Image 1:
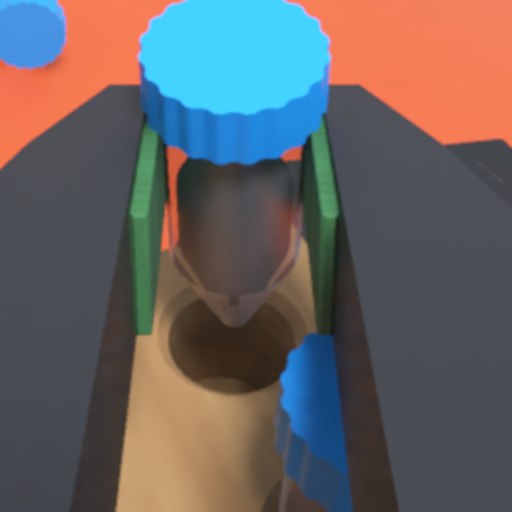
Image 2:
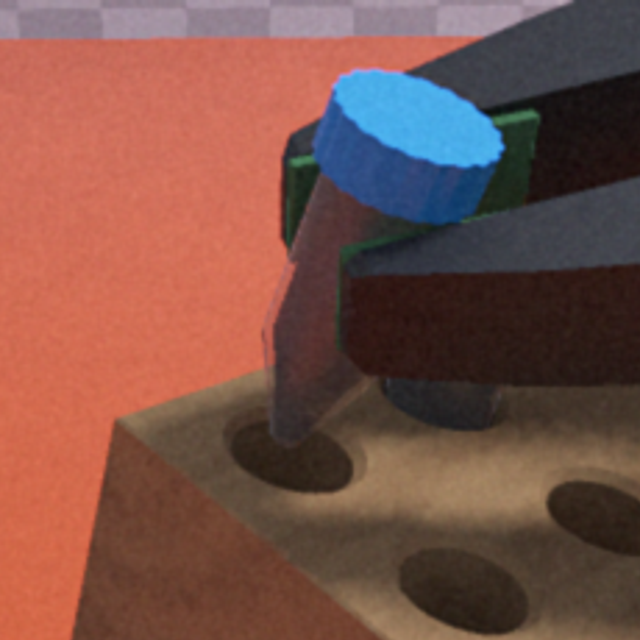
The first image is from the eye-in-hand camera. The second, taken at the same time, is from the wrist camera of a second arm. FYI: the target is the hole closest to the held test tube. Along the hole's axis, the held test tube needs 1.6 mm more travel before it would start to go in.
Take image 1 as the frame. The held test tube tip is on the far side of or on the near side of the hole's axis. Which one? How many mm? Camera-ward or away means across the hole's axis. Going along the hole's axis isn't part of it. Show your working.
Image 1: tip at [234, 314], hole at [232, 334]
Image 2: tip at [285, 437], hole at [295, 448]
Let g be the gap along the axis, d the offset away from image 1's camera, and s the offset to the right in image 1
s ≈ -0.1 mm
In image 1 it looks 2.4 mm out along the axis: 0.64 g + 0.77 d = 2.4
In image 2 it looks 0.9 mm out along the axis: 0.84 g - 0.23 d + 0.49 s = 0.9
Solving: g = 1.6 mm, d = 1.8 mm
Final answer: far side, 1.8 mm

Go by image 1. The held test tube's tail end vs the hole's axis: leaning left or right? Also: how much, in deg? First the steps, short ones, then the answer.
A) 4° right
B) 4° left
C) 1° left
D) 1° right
Tip at [234, 314]
30 mm back along its center line: [234, 138]
If it were straight, that would be at [255, 126]
The difference has a component of 19.5 px left
At about 9.61 px/mm, that's 19.5 / 9.61 = 2.0 mm
Its tail end leans asin(2.0 / 30) = 4° that way, so its tip points right
Final answer: B

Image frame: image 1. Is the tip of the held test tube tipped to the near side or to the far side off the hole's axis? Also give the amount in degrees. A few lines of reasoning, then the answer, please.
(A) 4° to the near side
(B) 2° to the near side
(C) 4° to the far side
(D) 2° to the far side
If it were straight, the held test tube would be seen about 41° from end-on
It's seen about 37° from end-on
Its tail end leans 41 - 37 = 4° to the near side, so its tip points to the far side
Final answer: C
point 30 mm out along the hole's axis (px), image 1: [253, 148]
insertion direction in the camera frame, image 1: [-0.07, 0.77, 0.64]
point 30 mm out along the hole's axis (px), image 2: [362, 224]
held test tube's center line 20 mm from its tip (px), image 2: [342, 299]
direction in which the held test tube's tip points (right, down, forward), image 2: [-0.27, 0.66, 0.70]
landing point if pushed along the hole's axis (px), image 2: [282, 448]
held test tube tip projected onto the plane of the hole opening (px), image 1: [233, 322]
